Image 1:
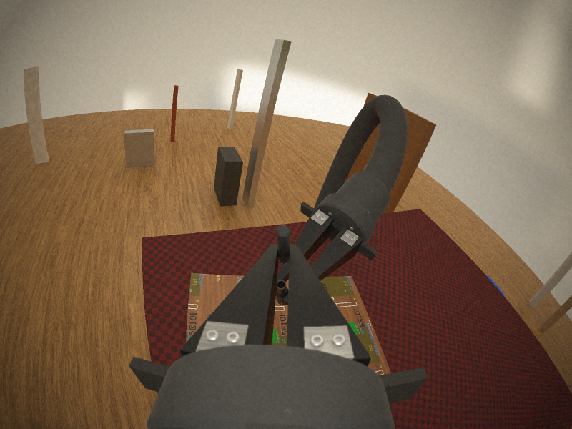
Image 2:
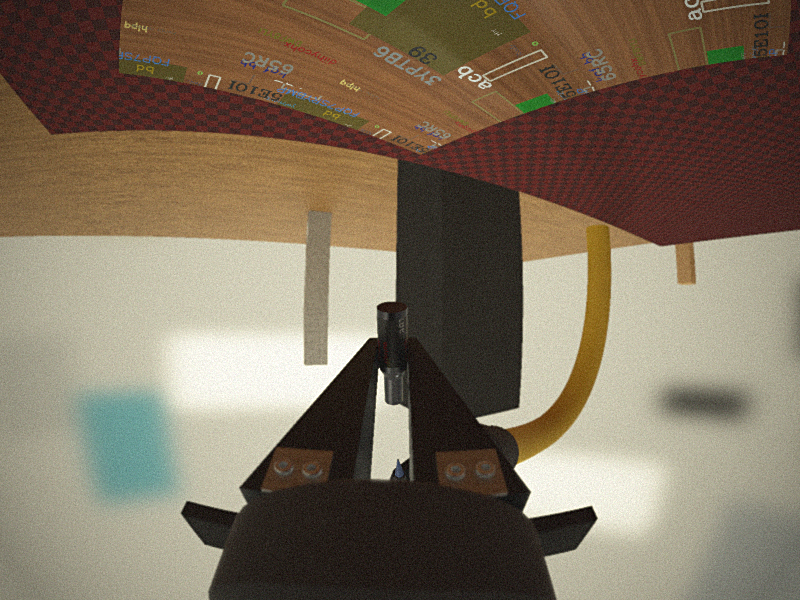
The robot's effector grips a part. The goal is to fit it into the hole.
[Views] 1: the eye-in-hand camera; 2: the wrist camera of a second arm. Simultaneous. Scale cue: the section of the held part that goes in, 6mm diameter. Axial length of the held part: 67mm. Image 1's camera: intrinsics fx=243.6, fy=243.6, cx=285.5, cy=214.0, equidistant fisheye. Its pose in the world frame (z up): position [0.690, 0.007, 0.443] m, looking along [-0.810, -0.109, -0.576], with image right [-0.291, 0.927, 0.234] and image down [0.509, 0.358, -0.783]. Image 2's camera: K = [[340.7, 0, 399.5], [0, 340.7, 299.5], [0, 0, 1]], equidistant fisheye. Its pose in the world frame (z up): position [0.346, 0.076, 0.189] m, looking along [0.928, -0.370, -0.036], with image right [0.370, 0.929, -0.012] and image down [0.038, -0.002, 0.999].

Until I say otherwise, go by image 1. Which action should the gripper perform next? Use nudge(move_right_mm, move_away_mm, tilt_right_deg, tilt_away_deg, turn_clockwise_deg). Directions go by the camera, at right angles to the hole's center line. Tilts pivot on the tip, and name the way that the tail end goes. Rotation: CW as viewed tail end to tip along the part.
nudge(-4.3, -1.6, 0, 4, 0)
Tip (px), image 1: (284, 265)
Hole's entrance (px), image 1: (281, 284)
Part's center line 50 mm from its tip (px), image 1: (283, 241)
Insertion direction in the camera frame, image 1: [0.01, 0.58, 0.82]
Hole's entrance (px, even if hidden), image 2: (393, 399)
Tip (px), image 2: (397, 459)
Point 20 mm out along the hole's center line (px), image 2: (394, 424)
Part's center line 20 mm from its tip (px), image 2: (399, 476)
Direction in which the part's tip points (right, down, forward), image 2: [-0.06, -0.91, -0.41]
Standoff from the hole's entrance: 47.9 mm
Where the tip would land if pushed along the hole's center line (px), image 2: (396, 404)
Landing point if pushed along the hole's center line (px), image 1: (285, 282)
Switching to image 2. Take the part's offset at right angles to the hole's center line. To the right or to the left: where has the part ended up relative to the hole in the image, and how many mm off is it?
To the right, 1.8 mm
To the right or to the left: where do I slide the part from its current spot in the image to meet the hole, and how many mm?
To the left, 1.8 mm
